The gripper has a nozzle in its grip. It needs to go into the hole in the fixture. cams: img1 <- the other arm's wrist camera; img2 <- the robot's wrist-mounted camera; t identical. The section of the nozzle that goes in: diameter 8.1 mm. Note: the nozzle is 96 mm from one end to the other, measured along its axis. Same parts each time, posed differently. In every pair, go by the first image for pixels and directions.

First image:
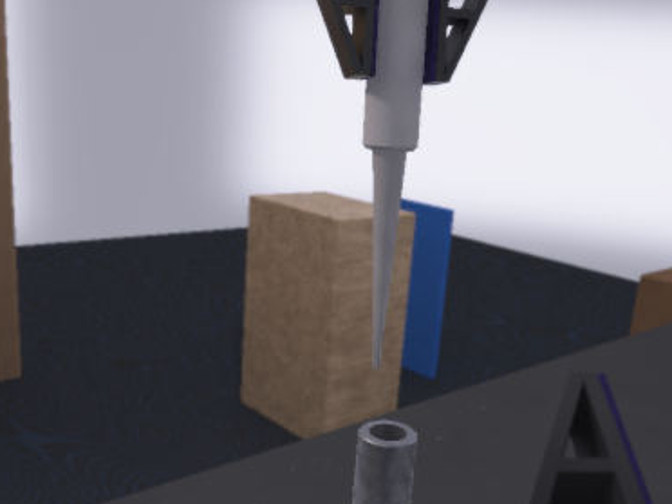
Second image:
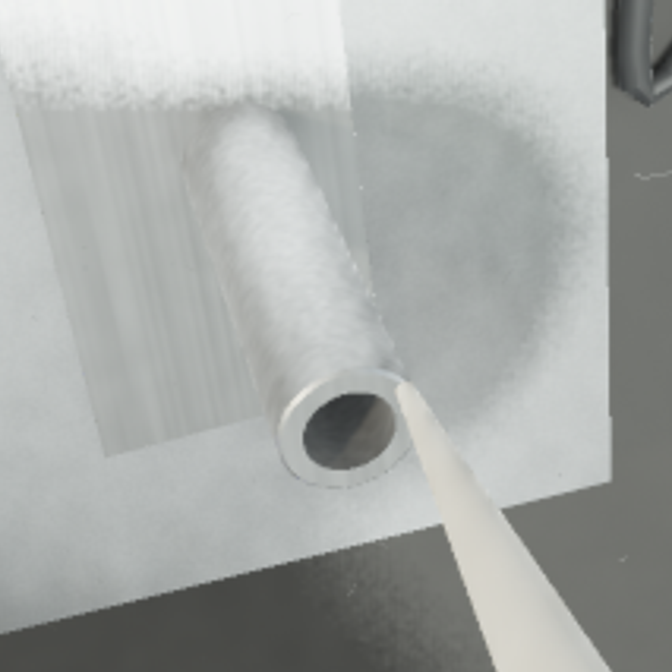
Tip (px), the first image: (376, 367)
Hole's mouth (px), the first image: (388, 432)

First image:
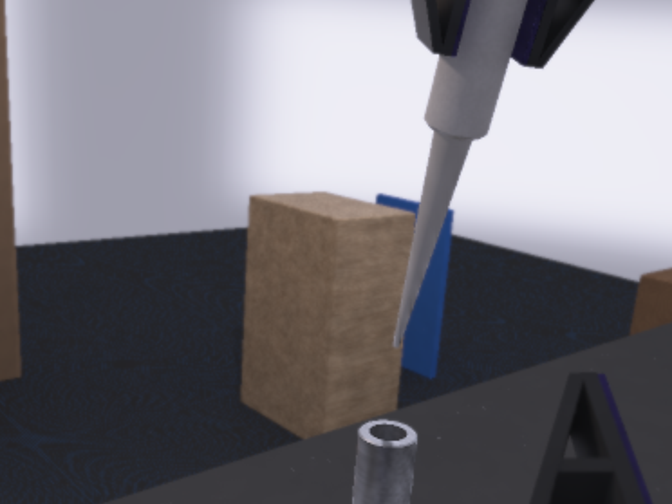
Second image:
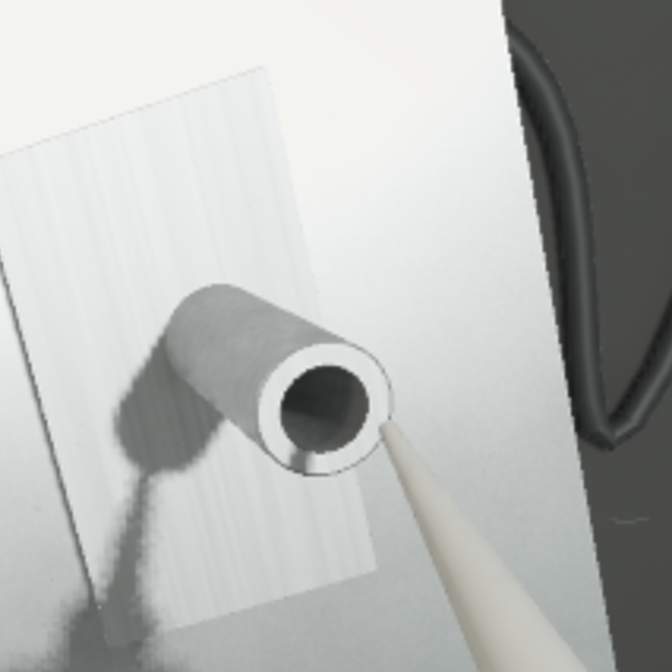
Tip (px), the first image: (396, 345)
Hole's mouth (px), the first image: (388, 432)
